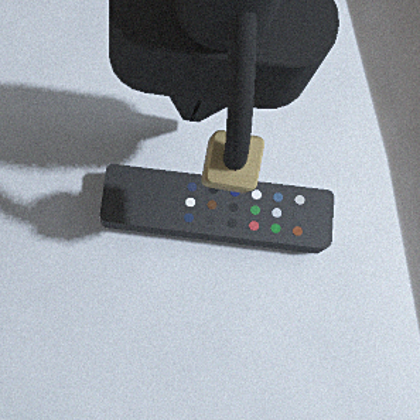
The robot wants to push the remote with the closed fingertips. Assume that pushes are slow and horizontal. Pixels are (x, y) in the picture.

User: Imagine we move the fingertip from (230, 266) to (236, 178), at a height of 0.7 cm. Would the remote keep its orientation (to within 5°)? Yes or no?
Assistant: No
